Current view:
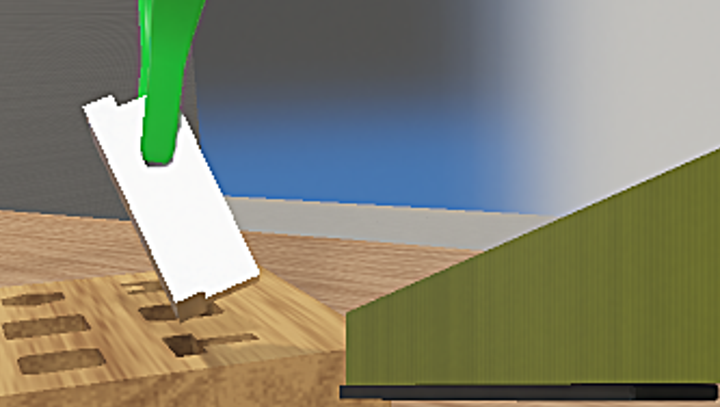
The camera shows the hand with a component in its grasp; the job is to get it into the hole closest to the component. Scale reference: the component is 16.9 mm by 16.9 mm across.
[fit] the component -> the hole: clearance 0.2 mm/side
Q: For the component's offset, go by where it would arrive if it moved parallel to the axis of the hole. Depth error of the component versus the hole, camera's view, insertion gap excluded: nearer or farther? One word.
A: nearer
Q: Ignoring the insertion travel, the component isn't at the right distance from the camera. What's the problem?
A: It's too close to the camera.
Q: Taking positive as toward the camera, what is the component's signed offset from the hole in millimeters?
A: +4.5 mm
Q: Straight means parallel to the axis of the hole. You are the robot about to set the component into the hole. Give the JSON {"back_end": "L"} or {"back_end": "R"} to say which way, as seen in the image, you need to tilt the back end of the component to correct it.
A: {"back_end": "R"}
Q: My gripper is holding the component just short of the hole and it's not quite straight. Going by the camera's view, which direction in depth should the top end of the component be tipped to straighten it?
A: Toward the camera
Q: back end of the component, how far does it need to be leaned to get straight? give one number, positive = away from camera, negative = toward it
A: -26°
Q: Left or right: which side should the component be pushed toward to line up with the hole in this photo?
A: left
